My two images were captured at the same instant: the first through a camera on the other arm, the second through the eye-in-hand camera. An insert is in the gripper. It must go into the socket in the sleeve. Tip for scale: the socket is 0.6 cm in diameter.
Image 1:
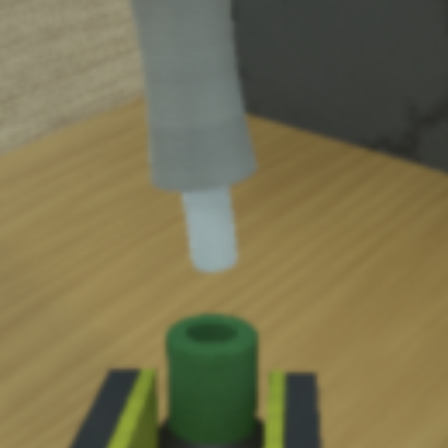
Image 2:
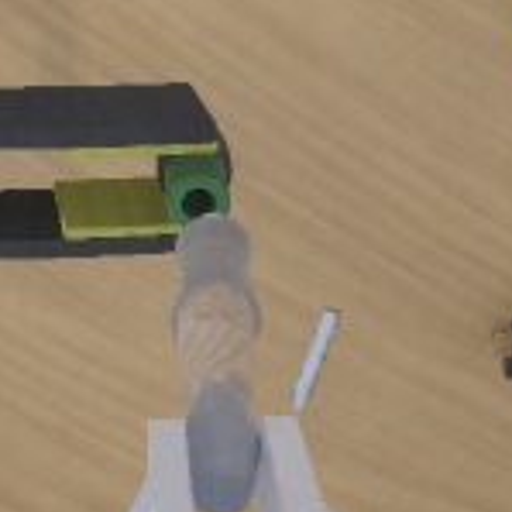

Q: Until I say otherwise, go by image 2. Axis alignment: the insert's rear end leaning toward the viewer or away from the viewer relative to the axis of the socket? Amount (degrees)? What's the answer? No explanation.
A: 7.6° toward

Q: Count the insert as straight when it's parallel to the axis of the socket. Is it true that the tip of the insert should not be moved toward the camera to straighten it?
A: No

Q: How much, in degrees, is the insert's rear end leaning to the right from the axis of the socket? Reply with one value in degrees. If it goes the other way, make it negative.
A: -2.4

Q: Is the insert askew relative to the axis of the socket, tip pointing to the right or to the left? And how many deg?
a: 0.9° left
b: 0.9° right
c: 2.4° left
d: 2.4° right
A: d

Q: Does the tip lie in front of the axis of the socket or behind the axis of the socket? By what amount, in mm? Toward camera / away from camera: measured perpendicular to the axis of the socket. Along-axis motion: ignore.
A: 0.5 mm behind

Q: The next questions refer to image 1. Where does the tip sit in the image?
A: [215, 262]

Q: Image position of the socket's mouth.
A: [212, 331]

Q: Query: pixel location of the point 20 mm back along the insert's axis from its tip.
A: [192, 96]

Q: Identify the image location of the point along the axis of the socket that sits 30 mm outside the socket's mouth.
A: [213, 78]

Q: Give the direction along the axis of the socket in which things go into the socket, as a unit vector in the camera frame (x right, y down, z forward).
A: [-0.02, 0.92, 0.38]

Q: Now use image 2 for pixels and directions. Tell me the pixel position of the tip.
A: [213, 226]

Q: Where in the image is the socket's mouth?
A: [199, 204]

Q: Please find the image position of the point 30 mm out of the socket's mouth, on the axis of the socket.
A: [211, 291]

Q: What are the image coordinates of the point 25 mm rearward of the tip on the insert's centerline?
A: [215, 284]

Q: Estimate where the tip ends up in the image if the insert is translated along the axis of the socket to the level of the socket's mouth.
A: [209, 205]

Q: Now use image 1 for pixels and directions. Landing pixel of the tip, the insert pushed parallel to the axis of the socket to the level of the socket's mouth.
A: [215, 325]
